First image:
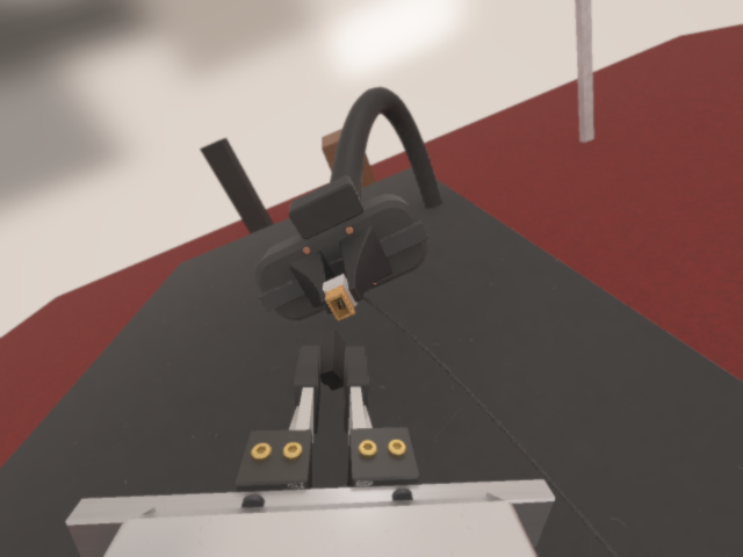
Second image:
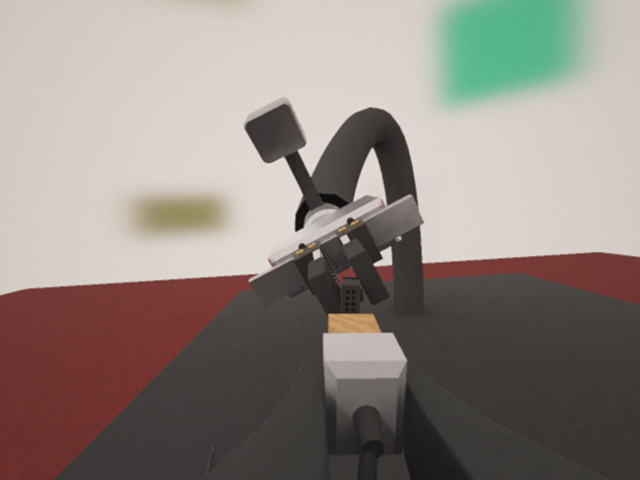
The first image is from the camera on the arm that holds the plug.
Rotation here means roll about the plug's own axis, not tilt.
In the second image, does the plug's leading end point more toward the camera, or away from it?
toward

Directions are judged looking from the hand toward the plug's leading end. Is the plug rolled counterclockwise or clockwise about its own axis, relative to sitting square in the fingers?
counterclockwise

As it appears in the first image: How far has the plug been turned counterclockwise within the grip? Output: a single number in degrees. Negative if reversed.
30

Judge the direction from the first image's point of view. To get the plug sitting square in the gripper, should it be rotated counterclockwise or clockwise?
clockwise

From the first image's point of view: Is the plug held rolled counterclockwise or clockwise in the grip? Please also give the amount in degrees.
30° counterclockwise
